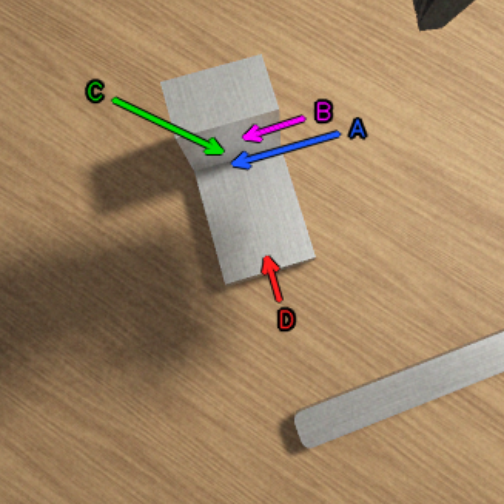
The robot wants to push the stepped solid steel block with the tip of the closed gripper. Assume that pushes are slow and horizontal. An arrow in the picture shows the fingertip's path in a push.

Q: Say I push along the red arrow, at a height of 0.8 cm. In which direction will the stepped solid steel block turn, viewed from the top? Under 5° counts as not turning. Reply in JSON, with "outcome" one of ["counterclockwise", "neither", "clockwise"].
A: {"outcome": "neither"}
